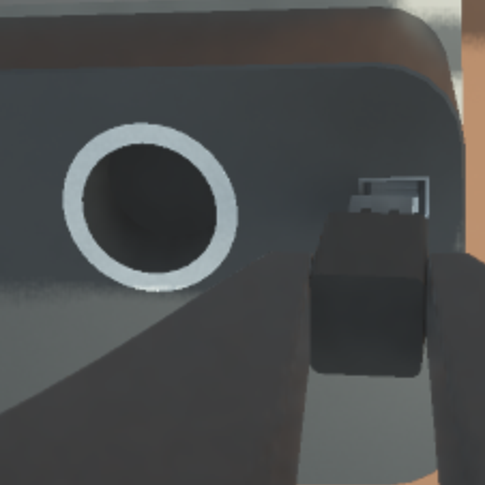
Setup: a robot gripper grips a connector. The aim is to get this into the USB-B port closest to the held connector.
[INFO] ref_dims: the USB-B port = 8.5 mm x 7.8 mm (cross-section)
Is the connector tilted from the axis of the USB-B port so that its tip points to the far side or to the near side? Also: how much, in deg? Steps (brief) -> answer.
If it were straight, the connector would be seen about 22° from end-on
It's seen about 22° from end-on
Its rear end leans 22 - 22 = 0°
Answer: 0 degrees
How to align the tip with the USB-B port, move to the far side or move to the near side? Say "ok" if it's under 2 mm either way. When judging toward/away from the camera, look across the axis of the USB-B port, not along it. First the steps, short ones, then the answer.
Tip at (382, 221), USB-B port at (394, 207)
Gap along the axis ≈ 3.0 mm
Pushed straight in, it lands at (382, 213)
Its miss has a component of 5.7 px to the far side
Scale that way ≈ 6.94 px/mm
Offset = 5.7 / 6.94 = 0.8 mm
Answer: ok
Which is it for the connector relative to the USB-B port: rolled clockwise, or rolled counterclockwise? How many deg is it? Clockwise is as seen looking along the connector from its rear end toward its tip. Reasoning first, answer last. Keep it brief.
Across its tip, its midline runs from (351, 220) to (412, 222)
Matched to the USB-B port, that would run from (351, 221) to (412, 221)
So it's rolled about 2° clockwise
Answer: Clockwise, 2 degrees
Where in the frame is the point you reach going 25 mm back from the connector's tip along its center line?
(369, 306)
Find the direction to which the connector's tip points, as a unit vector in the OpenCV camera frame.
[0.06, -0.18, 0.98]
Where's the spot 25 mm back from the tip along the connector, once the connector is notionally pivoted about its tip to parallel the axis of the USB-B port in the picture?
(378, 305)
